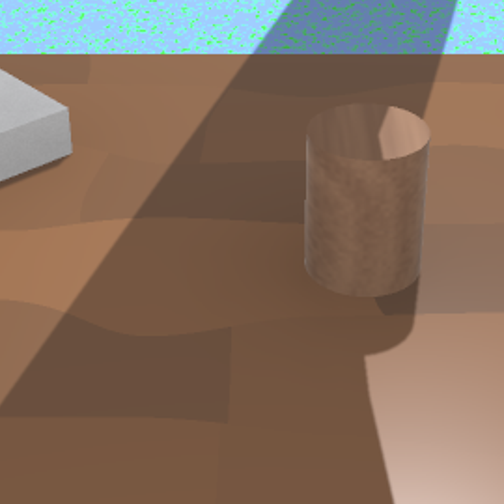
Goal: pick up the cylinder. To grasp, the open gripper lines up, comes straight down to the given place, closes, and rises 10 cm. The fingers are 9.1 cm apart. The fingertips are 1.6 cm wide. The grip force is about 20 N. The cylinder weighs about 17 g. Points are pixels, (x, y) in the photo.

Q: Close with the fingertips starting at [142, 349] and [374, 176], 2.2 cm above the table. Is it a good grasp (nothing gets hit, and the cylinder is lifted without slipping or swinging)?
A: No.
